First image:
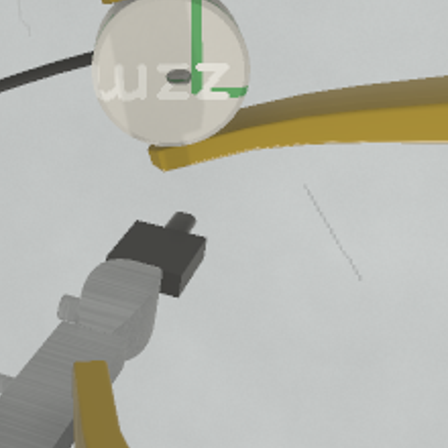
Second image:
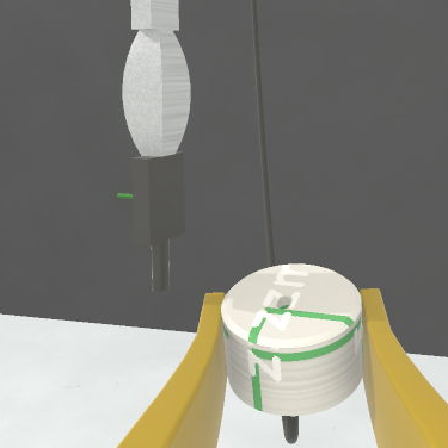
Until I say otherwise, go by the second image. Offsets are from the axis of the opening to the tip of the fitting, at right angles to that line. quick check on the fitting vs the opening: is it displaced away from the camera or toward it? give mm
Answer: away from the camera, 9.3 mm
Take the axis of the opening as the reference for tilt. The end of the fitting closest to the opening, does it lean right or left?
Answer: It leans left.
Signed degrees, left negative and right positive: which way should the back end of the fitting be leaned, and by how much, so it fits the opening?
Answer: -5°
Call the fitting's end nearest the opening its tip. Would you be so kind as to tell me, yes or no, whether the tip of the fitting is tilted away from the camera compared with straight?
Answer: No
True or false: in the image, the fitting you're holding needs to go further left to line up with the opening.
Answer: False
